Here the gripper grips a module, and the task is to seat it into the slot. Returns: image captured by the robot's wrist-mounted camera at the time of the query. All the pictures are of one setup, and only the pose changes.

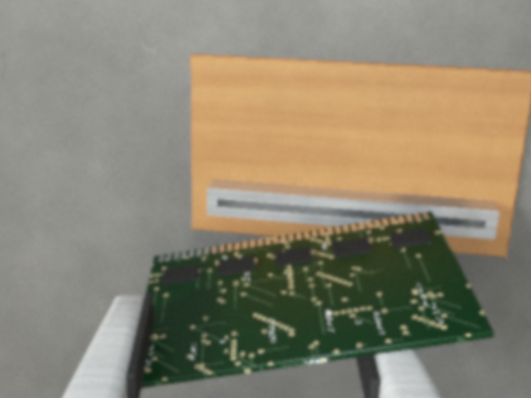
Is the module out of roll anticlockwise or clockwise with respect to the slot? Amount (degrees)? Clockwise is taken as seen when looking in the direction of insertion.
Anticlockwise, 12°

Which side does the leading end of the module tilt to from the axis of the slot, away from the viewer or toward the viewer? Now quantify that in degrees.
Toward, 1°

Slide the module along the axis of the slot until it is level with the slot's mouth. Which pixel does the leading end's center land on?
[296, 210]

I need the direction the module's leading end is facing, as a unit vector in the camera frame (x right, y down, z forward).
[0.03, -0.39, 0.92]

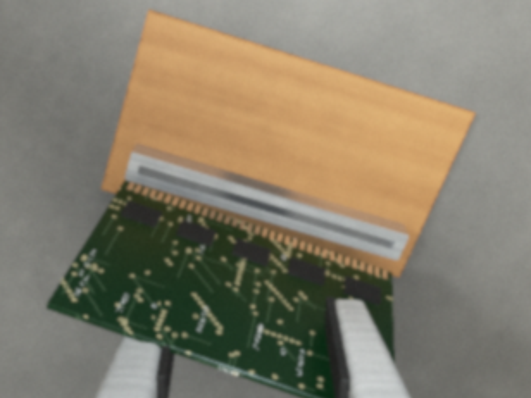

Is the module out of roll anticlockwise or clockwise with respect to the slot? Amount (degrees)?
0°

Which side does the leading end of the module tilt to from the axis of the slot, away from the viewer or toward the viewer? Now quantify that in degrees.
Toward, 5°

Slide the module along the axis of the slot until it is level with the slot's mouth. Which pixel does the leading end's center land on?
[257, 206]

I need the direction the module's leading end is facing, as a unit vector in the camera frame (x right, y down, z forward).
[0.18, -0.46, 0.87]
